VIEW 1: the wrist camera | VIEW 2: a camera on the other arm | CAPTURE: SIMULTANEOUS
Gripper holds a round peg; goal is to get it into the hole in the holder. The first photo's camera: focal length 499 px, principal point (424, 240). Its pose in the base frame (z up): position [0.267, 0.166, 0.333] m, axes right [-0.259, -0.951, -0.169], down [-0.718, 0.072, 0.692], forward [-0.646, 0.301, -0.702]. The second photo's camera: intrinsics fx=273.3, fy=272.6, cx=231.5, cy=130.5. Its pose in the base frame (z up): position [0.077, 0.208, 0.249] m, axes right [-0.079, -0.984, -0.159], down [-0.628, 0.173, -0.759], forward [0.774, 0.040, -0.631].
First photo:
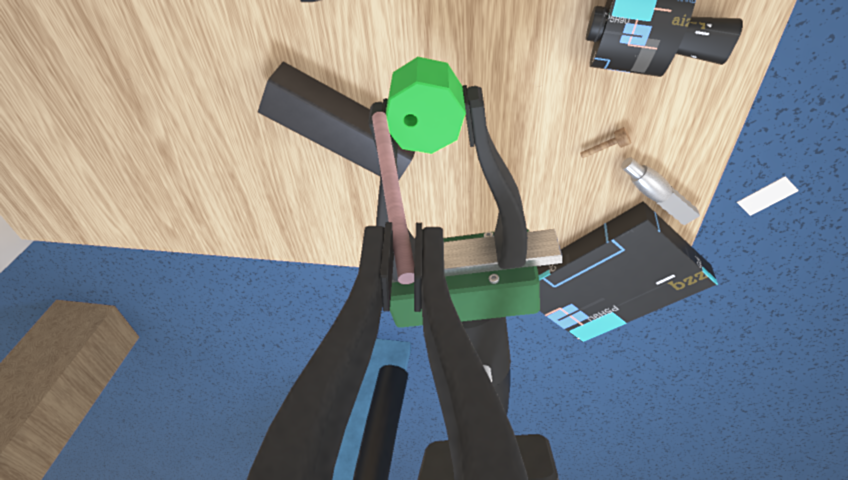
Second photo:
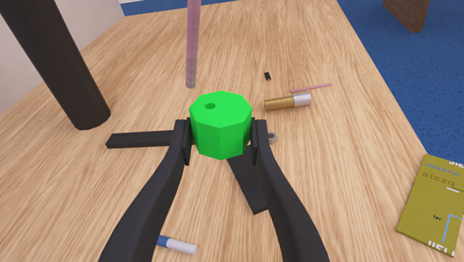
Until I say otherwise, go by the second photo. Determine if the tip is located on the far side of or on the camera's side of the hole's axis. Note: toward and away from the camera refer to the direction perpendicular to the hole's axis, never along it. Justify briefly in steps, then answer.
The second photo: tip at (190, 85), hole at (209, 105)
The first photo: tip at (379, 117), hole at (410, 120)
Let g be the gap along the axis, d the offset away from the second photo's camera, and s the offset to the right in the second photo
s ≈ -8.1 mm
In the second photo it looks 10.0 mm out along the axis: 0.82 g + 0.58 d + 0.02 s = 10.0
In the first photo it looks -0.3 mm out along the axis: 0.51 g - 0.8 d - 0.33 s = -0.3
Solving: g = 6.7 mm, d = 8.0 mm
Answer: Far side
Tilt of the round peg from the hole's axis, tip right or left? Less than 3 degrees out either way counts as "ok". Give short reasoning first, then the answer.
Tip at (190, 85)
30 mm back along its center line: (193, 25)
If it were straight, that would be at (183, 20)
The difference has a component of 9.8 px right
At about 2.57 px/mm, that's 9.8 / 2.57 = 3.8 mm
Its tail end leans asin(3.8 / 30) = 7° that way, so its tip points left
Answer: Left
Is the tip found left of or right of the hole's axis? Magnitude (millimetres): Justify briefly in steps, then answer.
Tip at (190, 85), hole at (209, 105)
Gap along the axis ≈ 6.8 mm
Pushed straight in, it lands at (191, 97)
Its miss has a component of 17.1 px left
Scale that way ≈ 2.11 px/mm
Offset = 17.1 / 2.11 = 8.1 mm
Answer: Left, 8.1 mm
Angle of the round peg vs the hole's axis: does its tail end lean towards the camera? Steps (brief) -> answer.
Tip at (190, 85)
30 mm back along its center line: (193, 25)
If it were straight, that would be at (183, 20)
The difference has a component of 4.3 px towards the camera
At about 0.88 px/mm, that's 4.3 / 0.88 = 4.9 mm
Its tail end leans asin(4.9 / 30) = 9° that way, so its tip points away from the camera
Answer: Yes
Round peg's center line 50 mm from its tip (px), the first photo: (398, 227)
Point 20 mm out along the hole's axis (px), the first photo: (408, 152)
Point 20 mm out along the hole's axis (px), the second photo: (207, 66)
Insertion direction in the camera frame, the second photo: [0.00, 0.76, 0.65]
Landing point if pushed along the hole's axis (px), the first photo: (380, 107)
